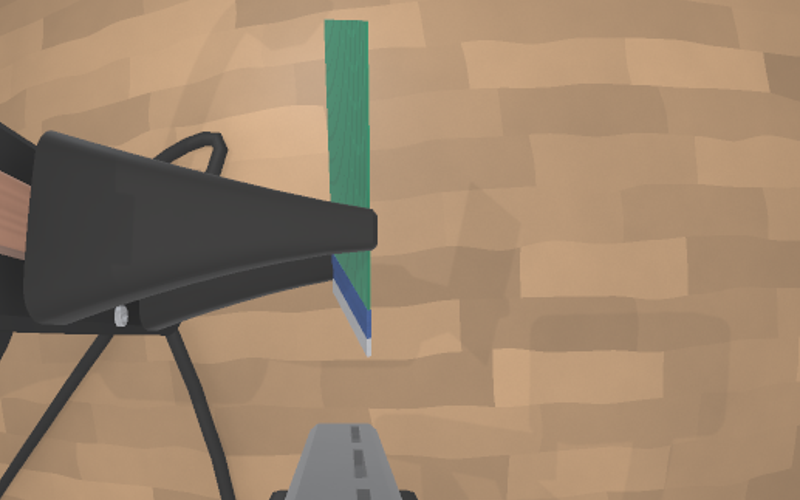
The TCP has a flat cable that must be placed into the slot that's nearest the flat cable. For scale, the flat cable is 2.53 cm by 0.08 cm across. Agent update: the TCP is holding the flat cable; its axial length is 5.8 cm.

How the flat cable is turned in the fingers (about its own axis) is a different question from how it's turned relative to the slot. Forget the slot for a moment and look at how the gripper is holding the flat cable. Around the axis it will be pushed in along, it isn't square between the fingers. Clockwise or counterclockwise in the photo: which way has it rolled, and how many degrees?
counterclockwise, 14.2 degrees

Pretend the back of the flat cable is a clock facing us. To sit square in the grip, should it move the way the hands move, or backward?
It should move the way the hands move, 14.2°.

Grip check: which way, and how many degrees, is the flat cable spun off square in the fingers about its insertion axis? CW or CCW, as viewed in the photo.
CCW 14.2°

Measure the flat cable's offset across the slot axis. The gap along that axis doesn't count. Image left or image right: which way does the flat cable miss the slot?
Image left

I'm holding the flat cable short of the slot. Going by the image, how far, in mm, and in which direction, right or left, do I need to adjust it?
2 mm, right

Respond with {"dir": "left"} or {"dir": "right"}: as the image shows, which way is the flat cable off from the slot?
{"dir": "left"}

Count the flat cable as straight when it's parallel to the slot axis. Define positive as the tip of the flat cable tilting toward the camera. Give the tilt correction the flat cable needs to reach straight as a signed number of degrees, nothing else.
34.4

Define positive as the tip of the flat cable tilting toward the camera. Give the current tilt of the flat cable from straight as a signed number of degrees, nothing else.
-34.4

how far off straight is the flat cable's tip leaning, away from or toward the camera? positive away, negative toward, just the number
+34.4°

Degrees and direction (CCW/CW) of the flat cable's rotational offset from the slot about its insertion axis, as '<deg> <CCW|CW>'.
14.7 CCW

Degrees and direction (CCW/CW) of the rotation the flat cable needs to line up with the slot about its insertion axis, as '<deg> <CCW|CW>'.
14.7 CW

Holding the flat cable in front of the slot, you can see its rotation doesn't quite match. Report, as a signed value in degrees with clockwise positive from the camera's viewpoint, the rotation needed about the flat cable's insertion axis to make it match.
+14.7 degrees
